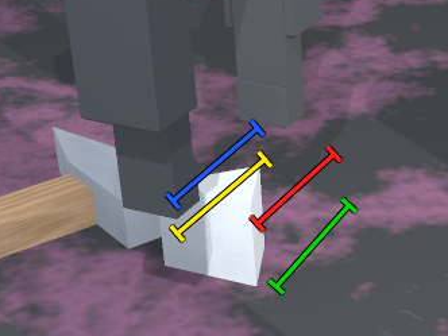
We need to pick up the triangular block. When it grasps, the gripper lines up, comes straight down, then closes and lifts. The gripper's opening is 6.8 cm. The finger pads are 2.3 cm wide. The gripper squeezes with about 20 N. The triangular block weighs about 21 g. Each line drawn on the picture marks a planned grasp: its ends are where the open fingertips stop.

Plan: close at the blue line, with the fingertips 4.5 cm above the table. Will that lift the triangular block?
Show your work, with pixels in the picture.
Open fingertips: (172, 200) and (257, 128)
Way in: clear.
Between the pads: nothing. They close 0.8 cm short of it.
Answer: No.
